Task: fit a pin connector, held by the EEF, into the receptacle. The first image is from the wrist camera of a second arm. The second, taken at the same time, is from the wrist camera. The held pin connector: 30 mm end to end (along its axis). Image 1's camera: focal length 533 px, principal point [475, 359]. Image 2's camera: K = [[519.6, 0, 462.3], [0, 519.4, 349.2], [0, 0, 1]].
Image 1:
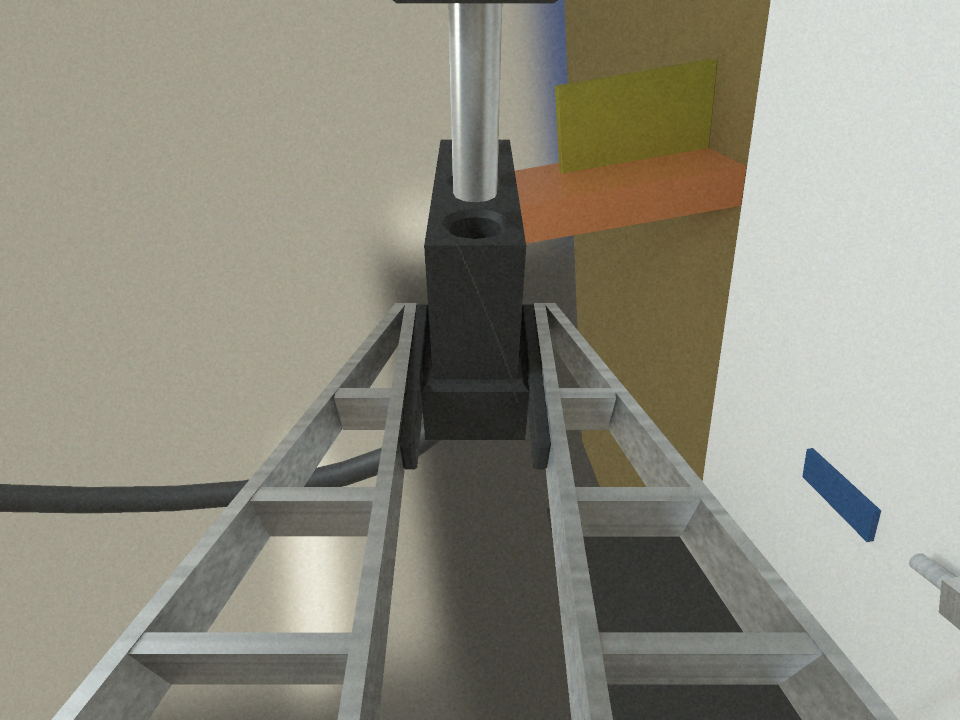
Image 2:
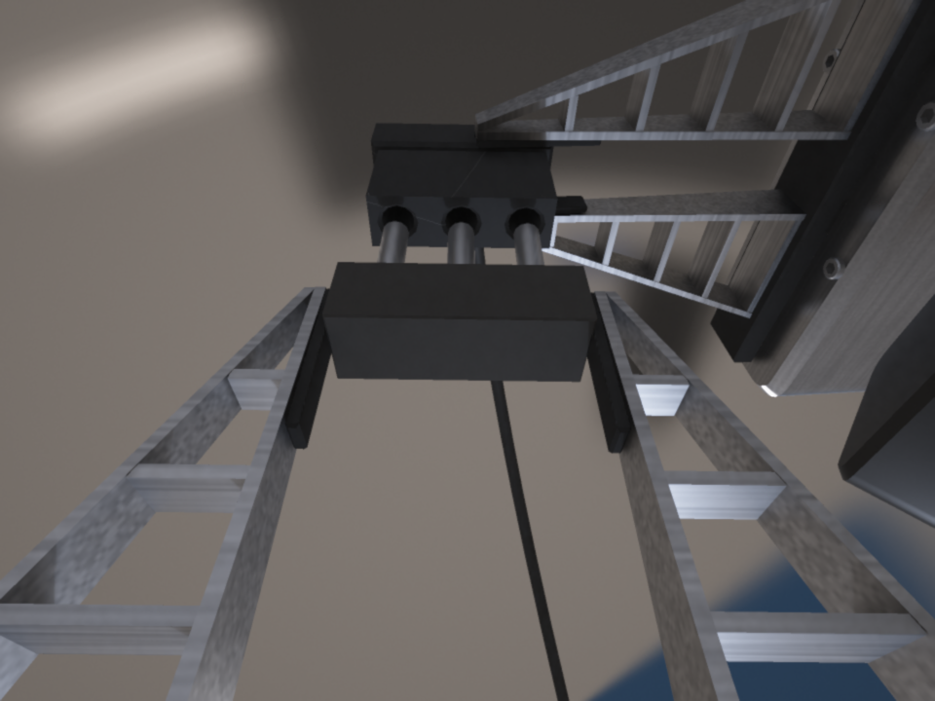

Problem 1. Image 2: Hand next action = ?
It's lined up and straight, so push it straight in.
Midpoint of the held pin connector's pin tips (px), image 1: [475, 155]
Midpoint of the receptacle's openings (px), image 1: [475, 182]
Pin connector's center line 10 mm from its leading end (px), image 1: [475, 66]
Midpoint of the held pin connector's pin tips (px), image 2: [461, 233]
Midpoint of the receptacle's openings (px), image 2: [461, 223]
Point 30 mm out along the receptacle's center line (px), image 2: [459, 332]
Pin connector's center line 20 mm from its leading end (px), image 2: [460, 304]
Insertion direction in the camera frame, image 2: [0.01, -0.71, 0.70]
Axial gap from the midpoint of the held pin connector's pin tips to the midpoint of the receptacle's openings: 3 mm
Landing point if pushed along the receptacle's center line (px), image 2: [461, 223]
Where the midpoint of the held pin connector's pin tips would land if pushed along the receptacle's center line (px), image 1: [475, 182]
